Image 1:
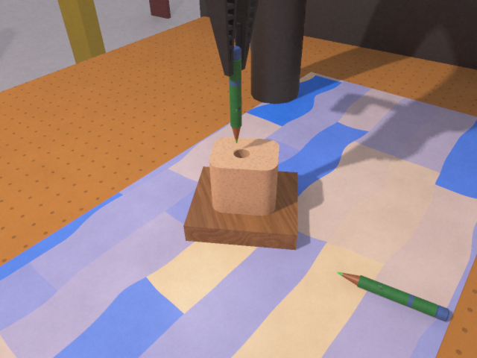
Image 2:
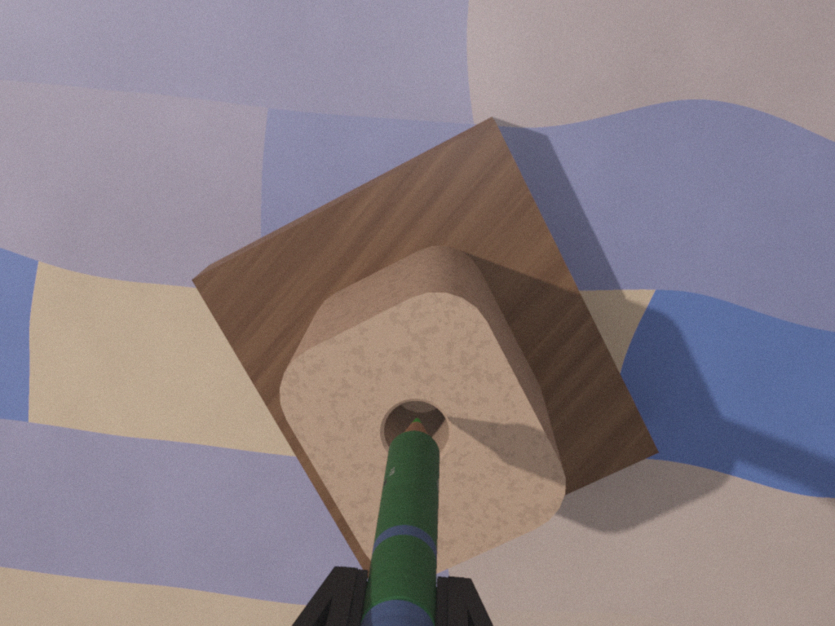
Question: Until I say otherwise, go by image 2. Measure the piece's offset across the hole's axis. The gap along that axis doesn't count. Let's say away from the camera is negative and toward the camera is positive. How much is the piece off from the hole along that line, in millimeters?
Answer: +6.3 mm
